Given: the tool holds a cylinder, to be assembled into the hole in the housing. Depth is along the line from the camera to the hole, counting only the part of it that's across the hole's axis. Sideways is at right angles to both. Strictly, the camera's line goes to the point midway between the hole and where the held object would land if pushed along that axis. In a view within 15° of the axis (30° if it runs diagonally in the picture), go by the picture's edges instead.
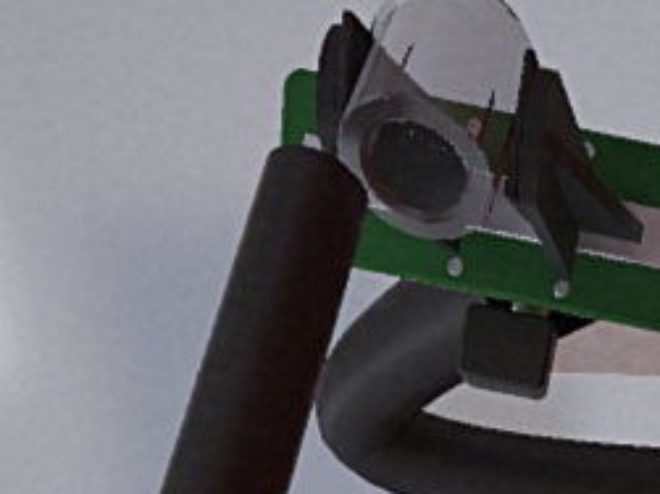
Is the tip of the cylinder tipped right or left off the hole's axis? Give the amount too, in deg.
left, 4°
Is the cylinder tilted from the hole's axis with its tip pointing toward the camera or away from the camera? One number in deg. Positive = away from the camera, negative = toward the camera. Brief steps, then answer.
Tip at [319, 182]
50 mm back along its center line: [229, 481]
If it were straight, that would be at [205, 452]
The difference has a component of 22.6 px away from the camera
At about 3.16 px/mm, that's 22.6 / 3.16 = 7.2 mm
Its rear end leans asin(7.2 / 50) = 8° that way, so its tip points toward the camera
So: -8
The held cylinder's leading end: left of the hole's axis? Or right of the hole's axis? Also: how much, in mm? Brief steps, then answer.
Tip at [319, 182], hole at [416, 174]
Gap along the axis ≈ 9.8 mm
Pushed straight in, it lands at [337, 138]
Its miss has a component of 87.4 px left
Scale that way ≈ 6.89 px/mm
Offset = 87.4 / 6.89 = 12.7 mm
So: left, 12.7 mm
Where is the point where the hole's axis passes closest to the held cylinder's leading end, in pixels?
[400, 217]
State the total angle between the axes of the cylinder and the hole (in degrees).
9°
